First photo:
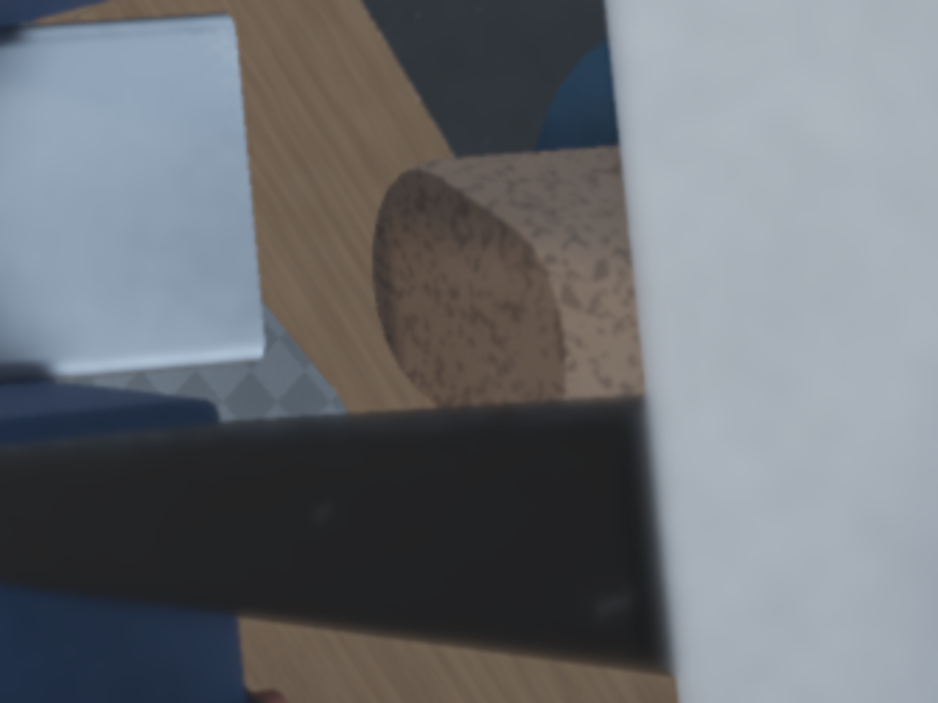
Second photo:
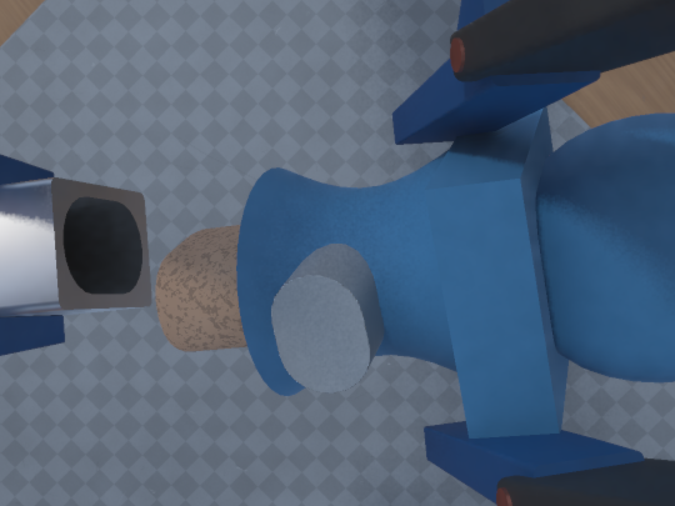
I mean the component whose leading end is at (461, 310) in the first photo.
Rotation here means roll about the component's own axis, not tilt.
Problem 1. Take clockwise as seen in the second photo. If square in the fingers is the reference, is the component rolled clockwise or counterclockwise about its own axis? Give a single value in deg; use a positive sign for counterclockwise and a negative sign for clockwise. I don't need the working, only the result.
20
